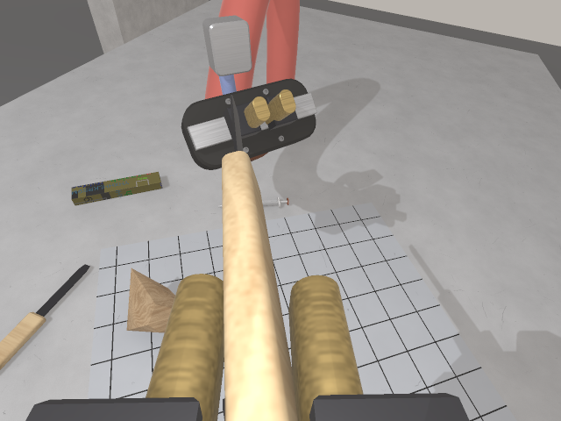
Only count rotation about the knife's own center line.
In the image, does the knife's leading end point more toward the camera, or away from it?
away

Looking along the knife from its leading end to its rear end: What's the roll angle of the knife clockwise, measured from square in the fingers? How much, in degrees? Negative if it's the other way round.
16

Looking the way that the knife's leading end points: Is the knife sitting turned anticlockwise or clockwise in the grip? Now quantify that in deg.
anticlockwise, 16 degrees

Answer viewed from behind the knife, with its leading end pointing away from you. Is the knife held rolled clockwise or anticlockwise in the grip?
anticlockwise
